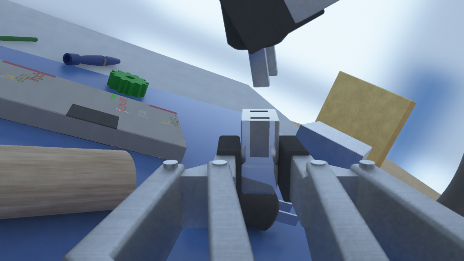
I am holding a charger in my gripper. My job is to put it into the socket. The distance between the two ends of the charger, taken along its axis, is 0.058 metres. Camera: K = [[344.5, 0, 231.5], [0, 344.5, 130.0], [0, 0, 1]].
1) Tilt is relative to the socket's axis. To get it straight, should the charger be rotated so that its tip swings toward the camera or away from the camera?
Toward the camera

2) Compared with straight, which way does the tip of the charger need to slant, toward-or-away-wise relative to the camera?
Toward the camera

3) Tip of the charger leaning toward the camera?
No

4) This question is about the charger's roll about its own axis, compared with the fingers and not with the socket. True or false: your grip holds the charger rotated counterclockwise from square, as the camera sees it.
False

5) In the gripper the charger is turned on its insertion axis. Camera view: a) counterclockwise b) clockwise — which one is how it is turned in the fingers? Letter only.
b

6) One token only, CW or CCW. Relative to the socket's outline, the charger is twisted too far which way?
CW

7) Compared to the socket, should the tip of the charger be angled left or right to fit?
Left.

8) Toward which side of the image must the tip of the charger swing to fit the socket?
Left

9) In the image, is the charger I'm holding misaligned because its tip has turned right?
Yes

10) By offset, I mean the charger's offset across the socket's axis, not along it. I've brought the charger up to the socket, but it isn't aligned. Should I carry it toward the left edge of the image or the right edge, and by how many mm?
The left edge, 2 mm

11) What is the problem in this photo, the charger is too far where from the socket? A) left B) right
B
